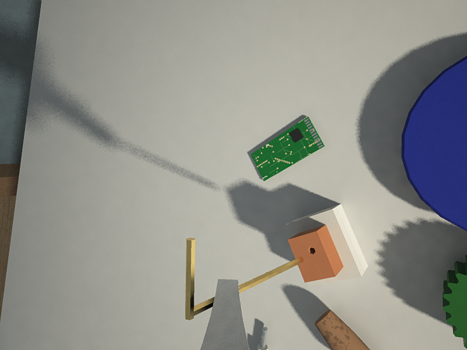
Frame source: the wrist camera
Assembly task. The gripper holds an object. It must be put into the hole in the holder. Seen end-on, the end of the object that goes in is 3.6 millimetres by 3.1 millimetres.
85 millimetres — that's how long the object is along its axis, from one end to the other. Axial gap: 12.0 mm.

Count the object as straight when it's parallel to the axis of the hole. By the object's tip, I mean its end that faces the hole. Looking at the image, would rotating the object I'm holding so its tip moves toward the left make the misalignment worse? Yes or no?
No

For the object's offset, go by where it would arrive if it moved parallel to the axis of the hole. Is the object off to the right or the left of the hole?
It's off to the left.

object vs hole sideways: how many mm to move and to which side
2.0 mm, right

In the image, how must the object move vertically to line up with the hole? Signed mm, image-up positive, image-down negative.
+2.2 mm

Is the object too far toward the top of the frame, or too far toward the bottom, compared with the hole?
Too far toward the bottom

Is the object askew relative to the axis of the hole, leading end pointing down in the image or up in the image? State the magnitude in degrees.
2° down

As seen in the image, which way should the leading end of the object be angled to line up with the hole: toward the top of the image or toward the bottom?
top
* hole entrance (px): (311, 250)
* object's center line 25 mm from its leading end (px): (276, 271)
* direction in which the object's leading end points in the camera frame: [0.68, -0.04, 0.73]
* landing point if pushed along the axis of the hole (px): (308, 253)
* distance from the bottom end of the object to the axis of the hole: 3.0 mm
